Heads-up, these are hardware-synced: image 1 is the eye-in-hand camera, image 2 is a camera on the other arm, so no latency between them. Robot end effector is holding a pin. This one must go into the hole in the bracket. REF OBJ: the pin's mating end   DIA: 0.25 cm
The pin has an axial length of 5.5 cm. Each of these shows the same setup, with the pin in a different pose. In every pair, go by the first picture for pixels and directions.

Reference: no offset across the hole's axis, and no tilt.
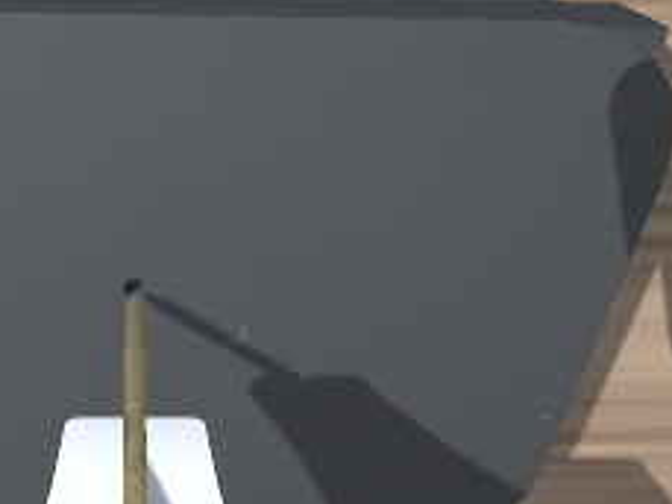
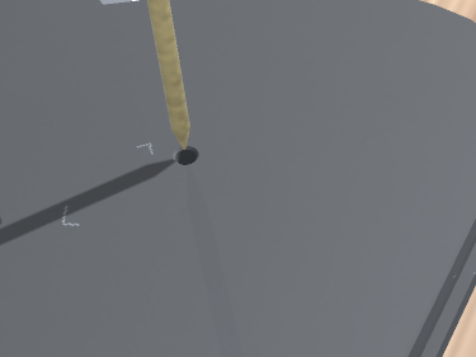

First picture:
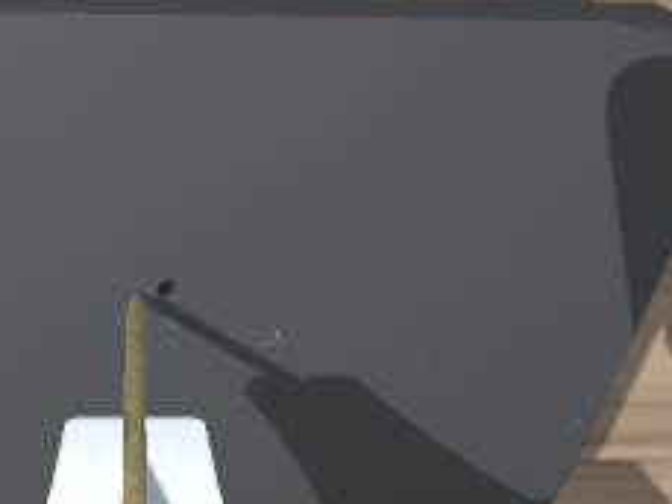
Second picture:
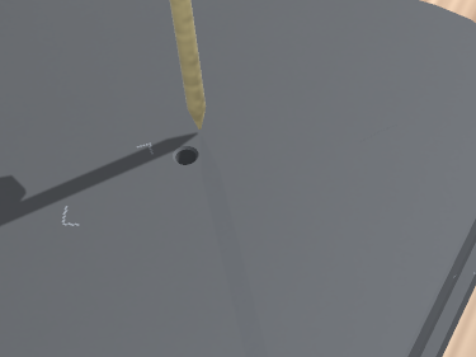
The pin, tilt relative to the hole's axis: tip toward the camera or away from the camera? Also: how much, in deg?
0.0°
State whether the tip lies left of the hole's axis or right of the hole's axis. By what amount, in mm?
4.7 mm left
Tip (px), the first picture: (136, 293)
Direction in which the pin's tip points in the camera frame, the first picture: [0.01, -0.53, 0.85]
